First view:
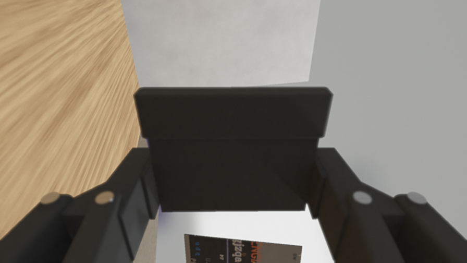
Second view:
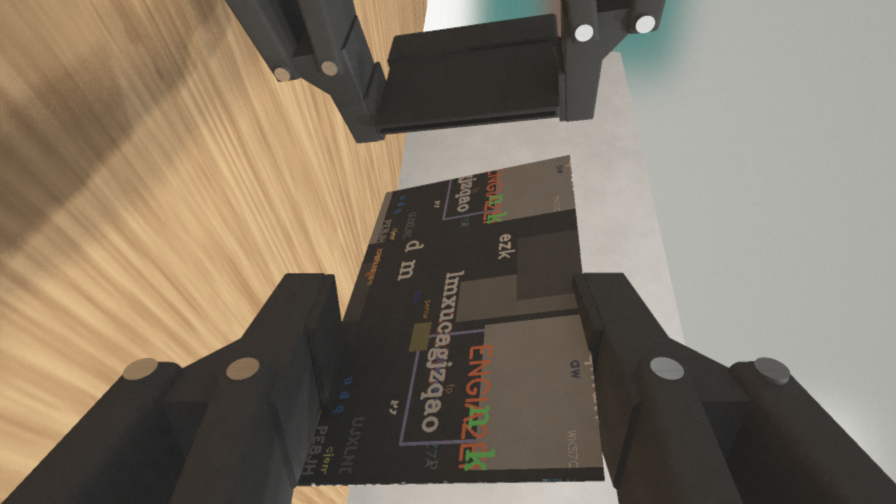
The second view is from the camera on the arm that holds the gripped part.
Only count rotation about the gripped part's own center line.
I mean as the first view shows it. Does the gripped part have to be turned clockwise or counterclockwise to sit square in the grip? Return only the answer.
counterclockwise

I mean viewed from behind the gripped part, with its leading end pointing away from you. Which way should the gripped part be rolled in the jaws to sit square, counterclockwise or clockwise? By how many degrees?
clockwise, 17.7 degrees

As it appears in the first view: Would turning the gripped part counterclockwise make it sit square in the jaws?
yes

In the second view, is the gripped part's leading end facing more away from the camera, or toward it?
away

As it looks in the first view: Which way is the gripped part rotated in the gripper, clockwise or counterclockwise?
clockwise
